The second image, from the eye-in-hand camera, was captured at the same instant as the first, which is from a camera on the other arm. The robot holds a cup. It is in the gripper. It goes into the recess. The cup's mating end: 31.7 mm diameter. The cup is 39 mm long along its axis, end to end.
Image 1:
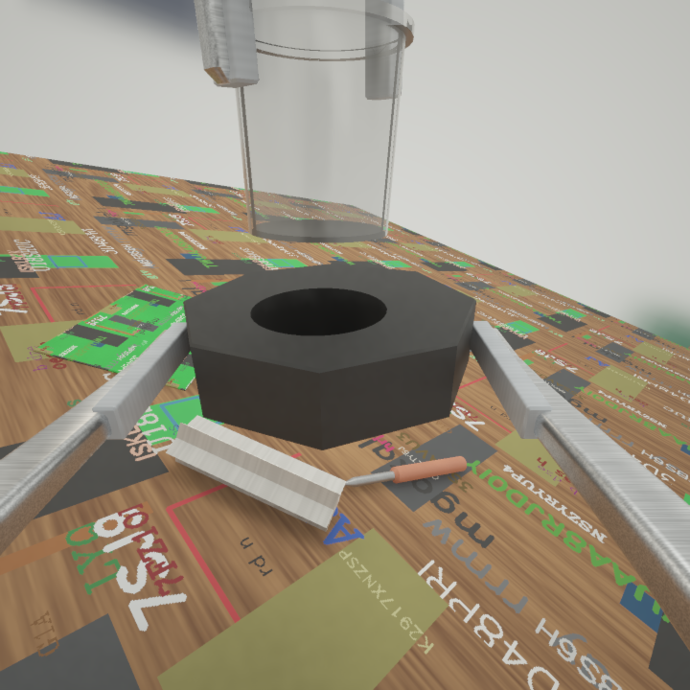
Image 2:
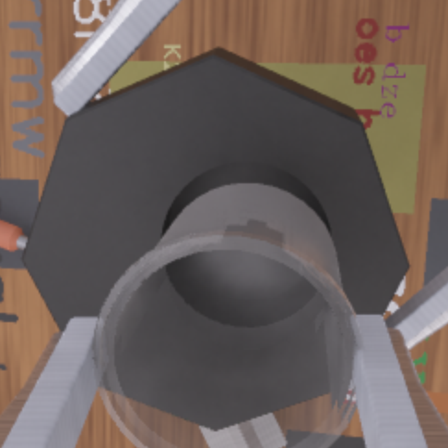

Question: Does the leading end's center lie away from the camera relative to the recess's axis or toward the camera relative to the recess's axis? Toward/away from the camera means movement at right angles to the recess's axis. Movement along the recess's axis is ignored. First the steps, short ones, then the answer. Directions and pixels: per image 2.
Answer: Image 2: leading end at (248, 271), recess at (246, 248)
Image 1: leading end at (318, 231), recess at (319, 308)
Let g be the gap along the axis, d the offset away from image 2's camera, and s the offset to the right in image 2
s ≈ 0.8 mm
In image 2 it looks 4.0 mm out along the axis: 0.31 g + 0.95 d - 0.01 s = 4.0
In image 1 it looks 17.7 mm out along the axis: 0.94 g + 0.28 d - 0.21 s = 17.7
Solving: g = 19.7 mm, d = -2.2 mm
So: toward
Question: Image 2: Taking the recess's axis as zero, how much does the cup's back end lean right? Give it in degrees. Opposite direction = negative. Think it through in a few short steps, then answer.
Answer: Leading end at (248, 271)
30 mm back along its center line: (233, 340)
If it were straight, that would be at (243, 340)
The difference has a component of 10.3 px left
At about 6.87 px/mm, that's 10.3 / 6.87 = 1.5 mm
Its back end leans asin(1.5 / 30) = 3° that way, so its leading end points right
So: -3
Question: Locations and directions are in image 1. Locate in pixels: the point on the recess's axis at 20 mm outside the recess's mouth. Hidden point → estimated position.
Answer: (316, 228)
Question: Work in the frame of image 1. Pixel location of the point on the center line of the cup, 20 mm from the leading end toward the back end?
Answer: (318, 135)
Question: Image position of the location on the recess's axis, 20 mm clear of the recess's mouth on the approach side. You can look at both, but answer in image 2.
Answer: (243, 282)
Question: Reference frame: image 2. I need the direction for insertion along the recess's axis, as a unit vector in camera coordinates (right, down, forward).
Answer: [0.03, -0.43, 0.90]
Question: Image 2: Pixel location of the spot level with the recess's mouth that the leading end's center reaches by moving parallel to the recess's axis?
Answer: (251, 238)
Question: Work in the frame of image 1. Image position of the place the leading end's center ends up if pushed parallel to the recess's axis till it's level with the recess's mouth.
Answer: (321, 311)
